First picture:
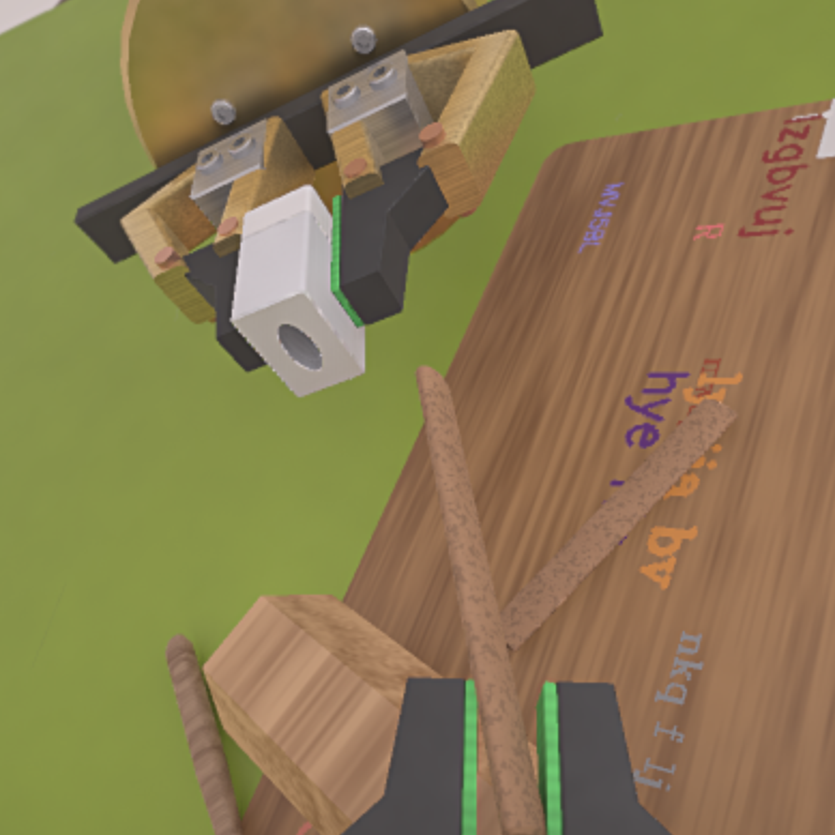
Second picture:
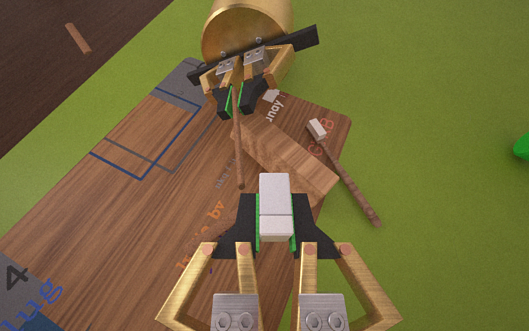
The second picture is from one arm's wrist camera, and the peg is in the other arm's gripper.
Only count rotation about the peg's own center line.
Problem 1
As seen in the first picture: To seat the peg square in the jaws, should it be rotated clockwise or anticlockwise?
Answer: clockwise

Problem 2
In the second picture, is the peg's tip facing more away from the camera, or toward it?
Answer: toward

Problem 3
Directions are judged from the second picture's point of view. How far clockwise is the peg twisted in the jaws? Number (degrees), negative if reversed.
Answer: 27

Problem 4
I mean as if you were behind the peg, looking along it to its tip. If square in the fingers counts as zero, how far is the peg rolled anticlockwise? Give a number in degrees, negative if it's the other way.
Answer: 27
